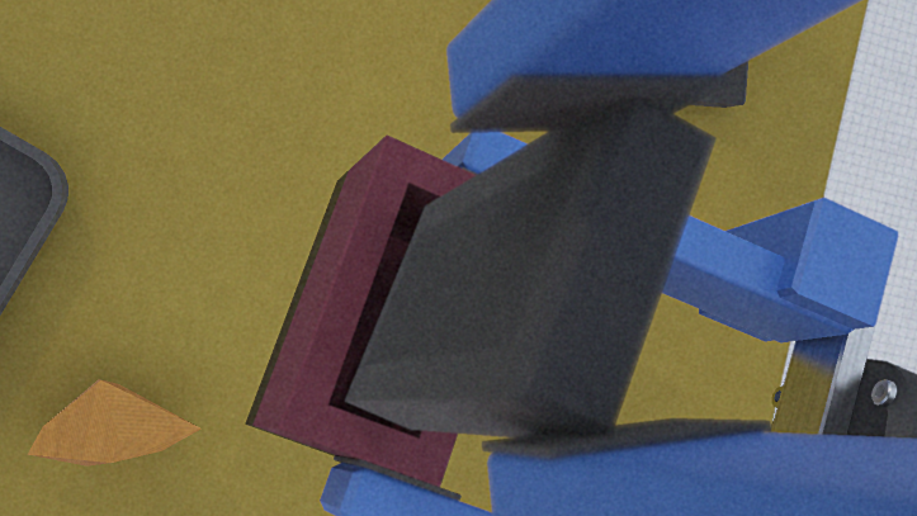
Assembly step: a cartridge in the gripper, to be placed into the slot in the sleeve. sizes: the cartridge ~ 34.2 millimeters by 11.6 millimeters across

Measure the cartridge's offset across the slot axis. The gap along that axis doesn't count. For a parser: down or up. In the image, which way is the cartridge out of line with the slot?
down
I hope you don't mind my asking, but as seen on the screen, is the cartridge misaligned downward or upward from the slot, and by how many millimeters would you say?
Downward, 1 mm
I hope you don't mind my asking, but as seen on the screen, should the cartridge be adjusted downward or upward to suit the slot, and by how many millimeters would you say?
Upward, 1 mm
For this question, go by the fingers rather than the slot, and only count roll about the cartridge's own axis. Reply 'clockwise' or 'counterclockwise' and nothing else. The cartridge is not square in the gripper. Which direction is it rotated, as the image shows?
clockwise
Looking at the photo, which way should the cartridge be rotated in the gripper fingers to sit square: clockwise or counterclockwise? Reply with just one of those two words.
counterclockwise
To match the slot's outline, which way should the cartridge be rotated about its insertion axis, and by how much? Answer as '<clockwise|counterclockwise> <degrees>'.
counterclockwise 3
